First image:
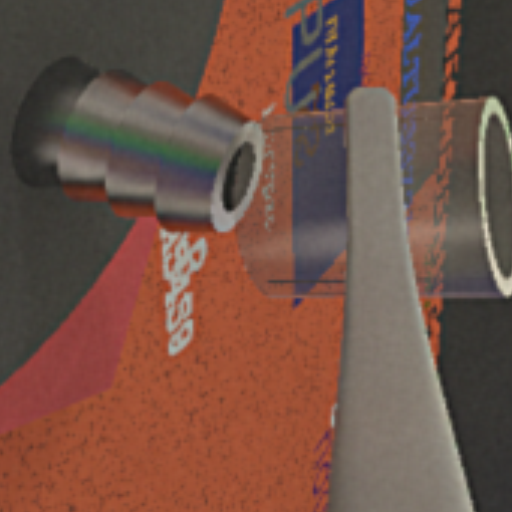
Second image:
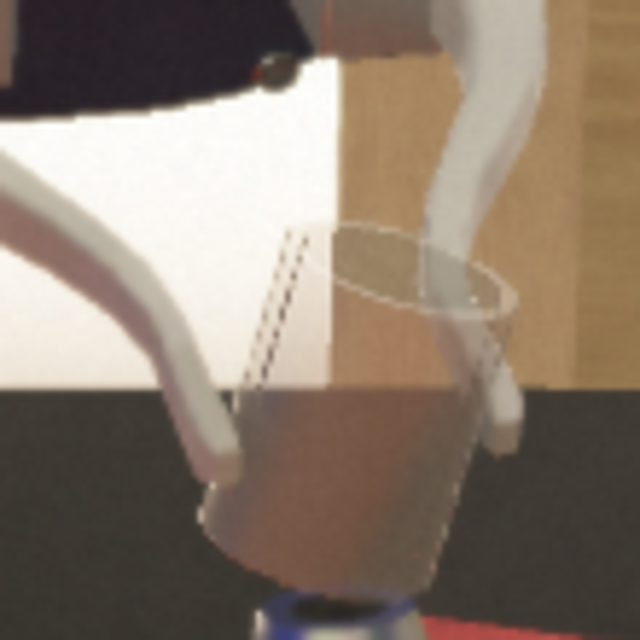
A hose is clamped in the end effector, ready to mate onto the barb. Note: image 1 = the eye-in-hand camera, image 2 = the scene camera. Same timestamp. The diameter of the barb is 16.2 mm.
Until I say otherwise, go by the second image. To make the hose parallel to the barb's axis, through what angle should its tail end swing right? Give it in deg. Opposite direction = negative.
-18
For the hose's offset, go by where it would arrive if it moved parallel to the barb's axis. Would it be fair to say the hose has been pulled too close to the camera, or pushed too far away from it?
pushed
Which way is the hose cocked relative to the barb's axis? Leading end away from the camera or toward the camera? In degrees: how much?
away, 6 deg
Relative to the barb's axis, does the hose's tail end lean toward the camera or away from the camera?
toward
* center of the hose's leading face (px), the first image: (273,204)
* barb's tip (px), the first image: (239,176)
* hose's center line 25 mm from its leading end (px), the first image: (496,194)
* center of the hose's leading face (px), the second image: (315,550)
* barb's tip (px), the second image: (337,607)
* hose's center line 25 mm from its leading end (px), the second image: (400,274)
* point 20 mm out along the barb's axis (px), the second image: (328,373)
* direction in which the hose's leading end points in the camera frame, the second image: [-0.33, 0.90, 0.30]
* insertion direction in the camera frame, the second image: [-0.01, 0.96, 0.28]
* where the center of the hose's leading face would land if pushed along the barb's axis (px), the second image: (318,605)
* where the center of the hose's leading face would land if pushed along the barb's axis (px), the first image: (235,192)
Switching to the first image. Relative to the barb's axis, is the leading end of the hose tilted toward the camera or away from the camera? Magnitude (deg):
away, 7 deg
